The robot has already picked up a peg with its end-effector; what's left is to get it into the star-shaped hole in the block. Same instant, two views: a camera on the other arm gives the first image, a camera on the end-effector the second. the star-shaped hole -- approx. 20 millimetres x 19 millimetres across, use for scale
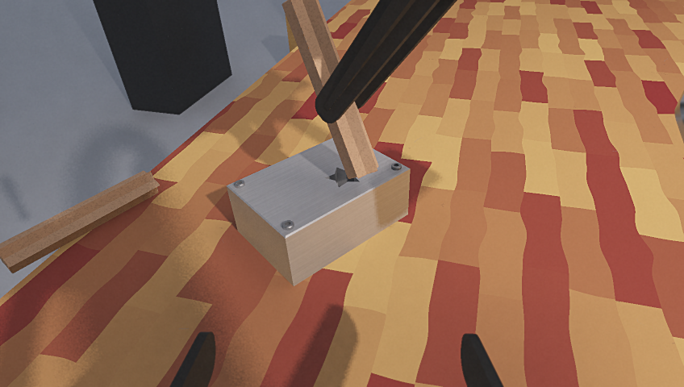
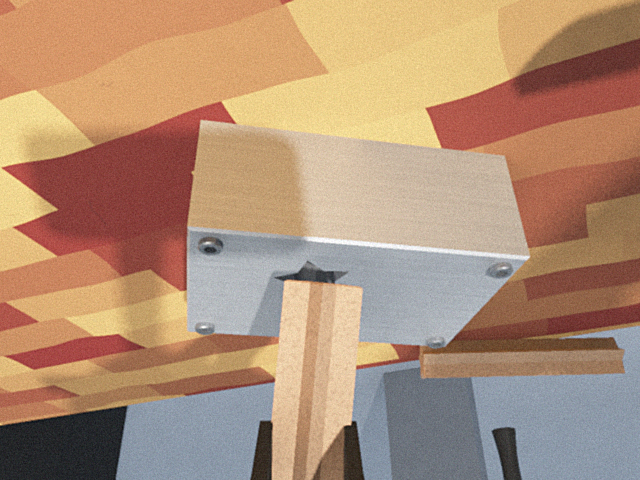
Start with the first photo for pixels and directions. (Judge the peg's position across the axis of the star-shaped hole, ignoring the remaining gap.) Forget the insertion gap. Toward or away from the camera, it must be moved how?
Away from the camera

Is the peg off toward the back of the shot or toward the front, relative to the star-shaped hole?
Toward the front

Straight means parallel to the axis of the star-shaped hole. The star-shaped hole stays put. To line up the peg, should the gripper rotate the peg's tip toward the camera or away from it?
Rotate the tip 24.4° away from the camera.

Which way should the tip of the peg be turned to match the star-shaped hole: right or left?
Left

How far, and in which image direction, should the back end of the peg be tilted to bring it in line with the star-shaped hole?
17.9° to the right

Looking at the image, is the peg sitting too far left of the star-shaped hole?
No
